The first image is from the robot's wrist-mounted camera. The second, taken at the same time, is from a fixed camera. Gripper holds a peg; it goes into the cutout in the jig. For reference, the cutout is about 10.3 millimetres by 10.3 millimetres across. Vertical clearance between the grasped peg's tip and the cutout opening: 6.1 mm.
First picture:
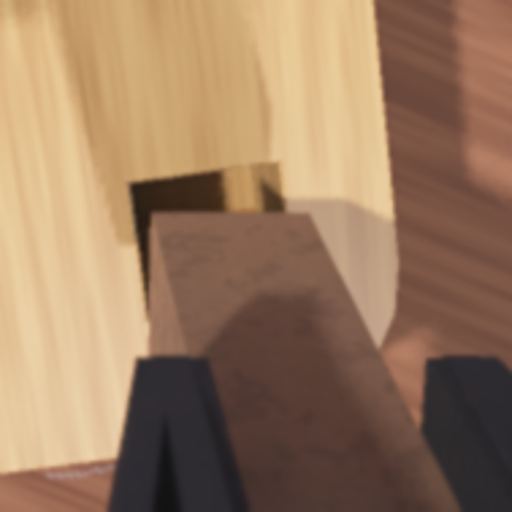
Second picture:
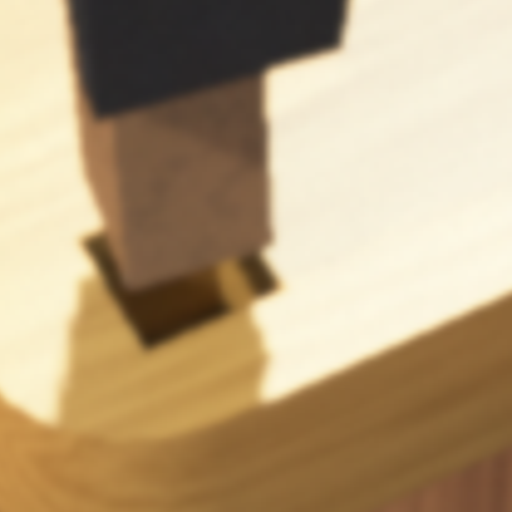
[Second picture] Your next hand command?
Roll the peg 8.5° counterclockwise, as seen from its tail end. Then guide it straight in.
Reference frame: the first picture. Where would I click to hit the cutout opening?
(213, 242)
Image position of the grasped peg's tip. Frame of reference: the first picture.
(227, 285)
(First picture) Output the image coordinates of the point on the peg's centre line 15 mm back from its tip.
(274, 424)
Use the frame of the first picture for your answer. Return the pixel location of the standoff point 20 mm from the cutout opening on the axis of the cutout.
(270, 413)
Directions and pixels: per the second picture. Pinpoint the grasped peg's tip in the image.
(177, 209)
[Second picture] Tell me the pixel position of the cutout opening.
(180, 263)
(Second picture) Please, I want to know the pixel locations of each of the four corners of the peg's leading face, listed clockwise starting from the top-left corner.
(81, 173), (225, 131), (275, 246), (128, 290)
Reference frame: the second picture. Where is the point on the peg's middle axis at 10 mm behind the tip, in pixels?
(170, 117)
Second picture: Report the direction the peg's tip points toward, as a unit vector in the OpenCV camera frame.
[0.02, 0.60, 0.80]
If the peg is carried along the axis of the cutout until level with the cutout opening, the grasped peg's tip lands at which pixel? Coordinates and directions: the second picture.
(181, 263)
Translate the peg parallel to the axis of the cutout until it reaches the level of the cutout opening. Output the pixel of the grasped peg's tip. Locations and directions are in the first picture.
(212, 241)
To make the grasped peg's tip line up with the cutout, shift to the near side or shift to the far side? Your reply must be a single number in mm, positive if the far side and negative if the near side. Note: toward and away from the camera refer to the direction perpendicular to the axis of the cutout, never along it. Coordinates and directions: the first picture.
0
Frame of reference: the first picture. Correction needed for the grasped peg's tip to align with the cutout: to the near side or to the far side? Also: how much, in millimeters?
0 mm
